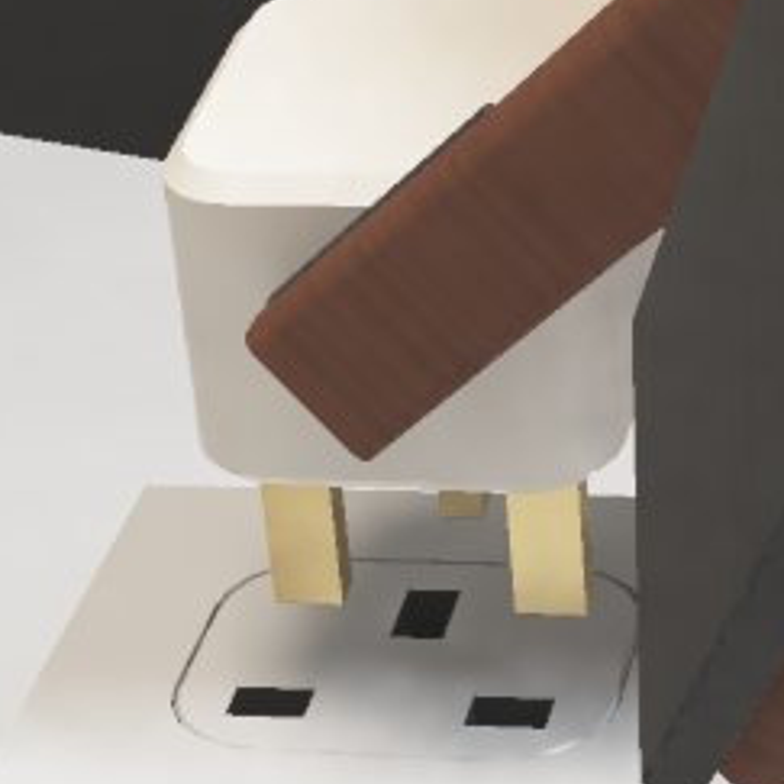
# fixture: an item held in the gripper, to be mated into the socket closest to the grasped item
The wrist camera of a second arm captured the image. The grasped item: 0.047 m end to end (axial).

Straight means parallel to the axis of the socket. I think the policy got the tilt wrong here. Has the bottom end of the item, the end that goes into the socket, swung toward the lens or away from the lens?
away
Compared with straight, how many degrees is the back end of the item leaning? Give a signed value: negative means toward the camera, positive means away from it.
-5°
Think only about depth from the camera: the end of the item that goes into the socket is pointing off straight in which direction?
Away from the camera
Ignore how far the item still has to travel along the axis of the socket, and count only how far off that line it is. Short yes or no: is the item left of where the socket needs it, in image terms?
No
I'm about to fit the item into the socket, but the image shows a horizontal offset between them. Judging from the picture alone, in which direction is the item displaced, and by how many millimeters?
Right, 5 mm.
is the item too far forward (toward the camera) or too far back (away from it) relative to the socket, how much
too far back, 3 mm
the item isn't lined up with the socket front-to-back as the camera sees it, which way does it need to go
forward, toward the camera
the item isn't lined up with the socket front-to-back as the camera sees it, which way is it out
back, away from the camera
